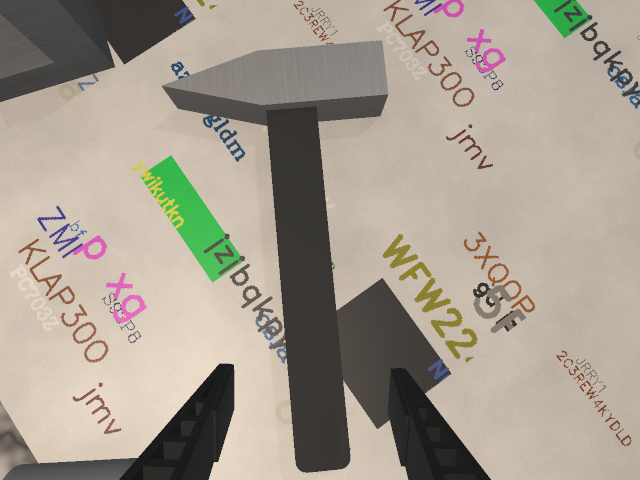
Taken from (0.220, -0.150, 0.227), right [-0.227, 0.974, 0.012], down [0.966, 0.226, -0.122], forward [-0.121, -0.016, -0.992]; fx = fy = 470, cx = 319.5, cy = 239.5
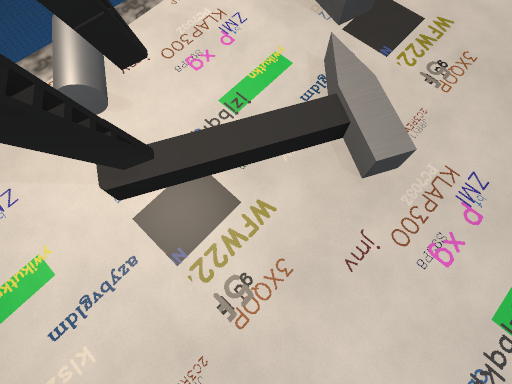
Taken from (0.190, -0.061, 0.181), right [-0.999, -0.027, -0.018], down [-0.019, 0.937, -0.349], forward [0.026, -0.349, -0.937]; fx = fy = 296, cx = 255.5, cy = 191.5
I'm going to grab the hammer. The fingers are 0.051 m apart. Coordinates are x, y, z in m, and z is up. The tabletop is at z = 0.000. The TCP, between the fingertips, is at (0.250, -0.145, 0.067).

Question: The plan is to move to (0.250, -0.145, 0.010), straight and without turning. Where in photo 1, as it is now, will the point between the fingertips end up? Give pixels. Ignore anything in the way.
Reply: (312, 363)

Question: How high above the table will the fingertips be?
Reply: 0.010 m

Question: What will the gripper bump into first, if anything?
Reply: Nothing

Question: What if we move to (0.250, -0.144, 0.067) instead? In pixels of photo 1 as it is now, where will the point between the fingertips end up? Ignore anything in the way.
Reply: (314, 388)

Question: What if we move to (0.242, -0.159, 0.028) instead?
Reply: (282, 342)

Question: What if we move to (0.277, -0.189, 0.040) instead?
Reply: (181, 420)
